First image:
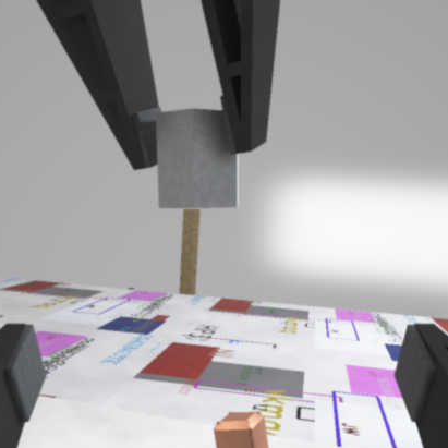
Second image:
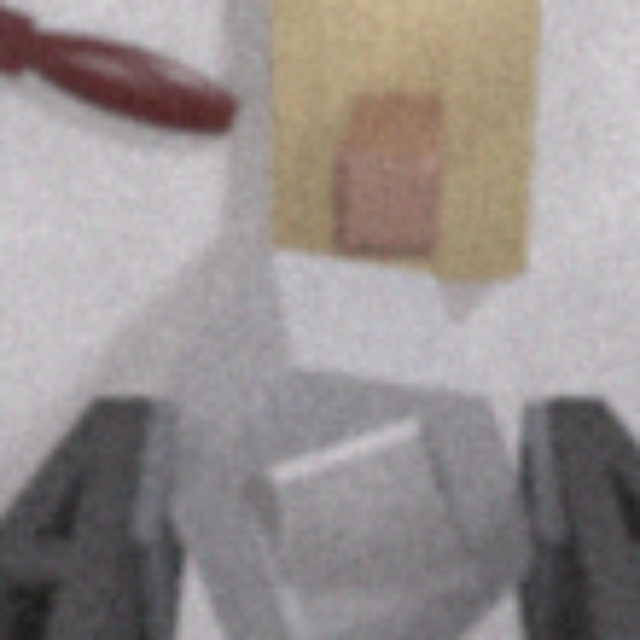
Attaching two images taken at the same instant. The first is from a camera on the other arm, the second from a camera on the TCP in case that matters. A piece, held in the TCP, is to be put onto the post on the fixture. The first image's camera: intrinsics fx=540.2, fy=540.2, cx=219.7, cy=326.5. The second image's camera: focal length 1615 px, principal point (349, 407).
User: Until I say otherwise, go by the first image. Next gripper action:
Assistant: Swing the piece's back end 8 degrees left and 7 degrees away from the camera, pivoting on its leading end. Twist it 19 degrees clockwise, as seen from its back end. Move the piece 2.0 mm right and 0.7 mm towards the camera. Then slide it straight on.
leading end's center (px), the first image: (200, 208)
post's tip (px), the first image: (238, 416)
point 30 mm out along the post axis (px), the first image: (223, 320)
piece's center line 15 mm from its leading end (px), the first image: (199, 154)
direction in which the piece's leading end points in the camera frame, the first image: [0.01, 0.97, 0.23]
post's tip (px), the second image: (385, 209)
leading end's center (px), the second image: (323, 389)
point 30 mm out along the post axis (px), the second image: (371, 277)
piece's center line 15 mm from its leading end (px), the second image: (342, 467)
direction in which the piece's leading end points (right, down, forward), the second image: [-0.11, -0.38, 0.92]
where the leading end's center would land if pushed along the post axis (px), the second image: (366, 210)
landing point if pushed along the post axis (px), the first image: (231, 416)
